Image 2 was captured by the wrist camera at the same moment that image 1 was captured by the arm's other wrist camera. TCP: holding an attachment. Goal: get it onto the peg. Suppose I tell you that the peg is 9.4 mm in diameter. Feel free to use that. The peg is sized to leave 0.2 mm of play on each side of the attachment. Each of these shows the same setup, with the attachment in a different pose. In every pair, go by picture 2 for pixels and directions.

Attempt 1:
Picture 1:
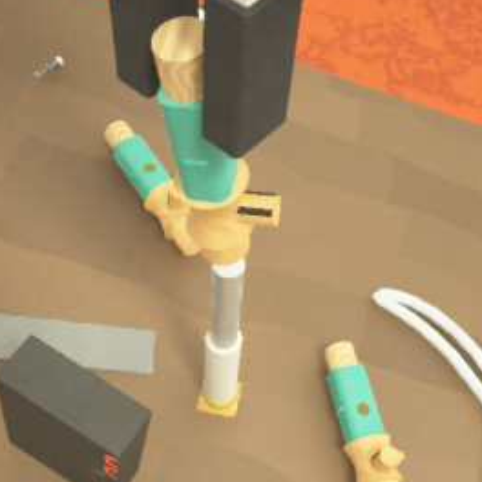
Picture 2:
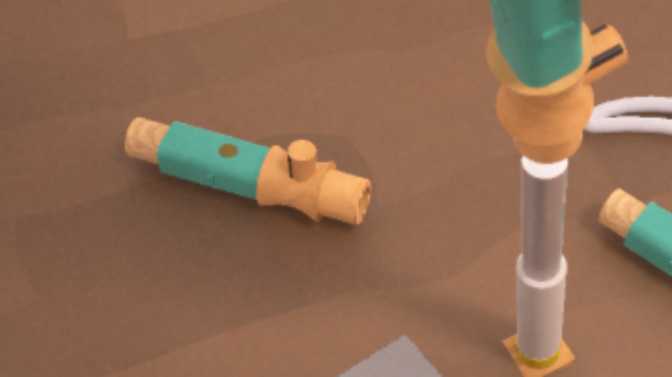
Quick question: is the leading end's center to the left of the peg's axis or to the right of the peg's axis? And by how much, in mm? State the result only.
0 mm

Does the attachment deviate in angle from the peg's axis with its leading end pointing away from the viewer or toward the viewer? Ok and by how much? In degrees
Away, 8.8°

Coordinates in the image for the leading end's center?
(547, 134)

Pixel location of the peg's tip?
(544, 159)

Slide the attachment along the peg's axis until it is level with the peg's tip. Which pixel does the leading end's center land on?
(546, 170)

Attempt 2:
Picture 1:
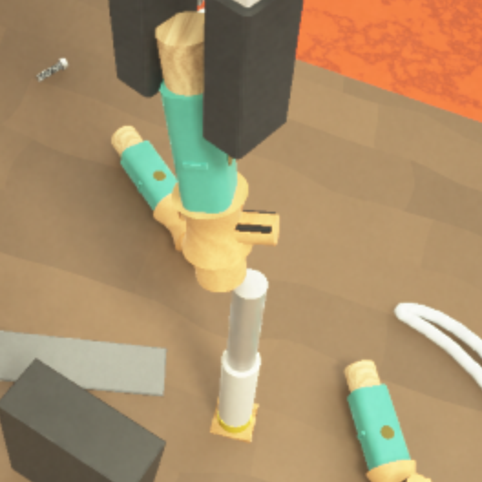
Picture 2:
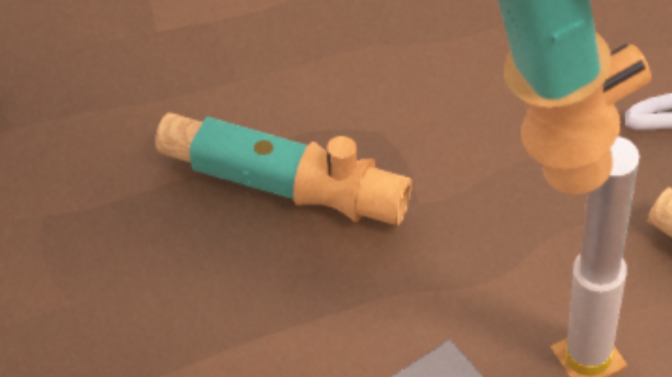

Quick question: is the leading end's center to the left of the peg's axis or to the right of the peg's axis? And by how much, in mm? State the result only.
Left, 7 mm

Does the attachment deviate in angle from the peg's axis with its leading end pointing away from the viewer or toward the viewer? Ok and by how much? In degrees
Away, 1.3°

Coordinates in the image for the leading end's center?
(578, 165)

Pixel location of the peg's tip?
(614, 156)

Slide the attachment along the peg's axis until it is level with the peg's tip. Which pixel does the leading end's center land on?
(577, 169)

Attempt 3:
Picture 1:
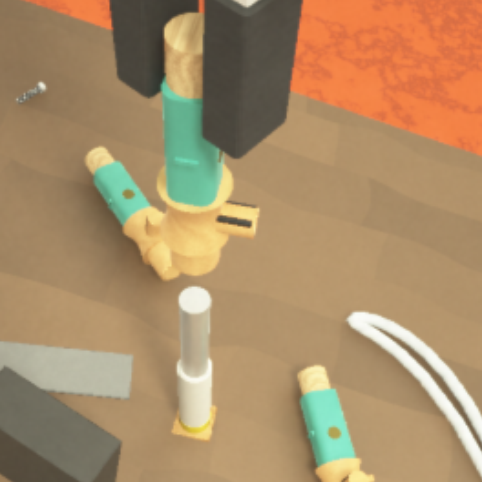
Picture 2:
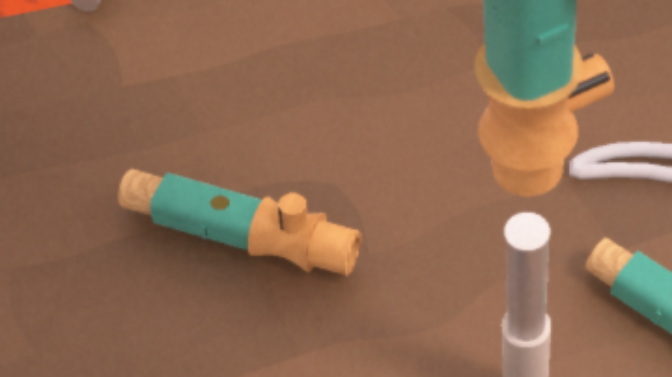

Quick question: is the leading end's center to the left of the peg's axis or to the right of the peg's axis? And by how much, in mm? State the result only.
0 mm

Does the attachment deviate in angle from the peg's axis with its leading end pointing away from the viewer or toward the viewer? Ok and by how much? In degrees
0.0°

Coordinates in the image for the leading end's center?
(527, 168)

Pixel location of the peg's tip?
(527, 231)

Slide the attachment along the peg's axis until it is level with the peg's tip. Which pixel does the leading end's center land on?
(527, 231)
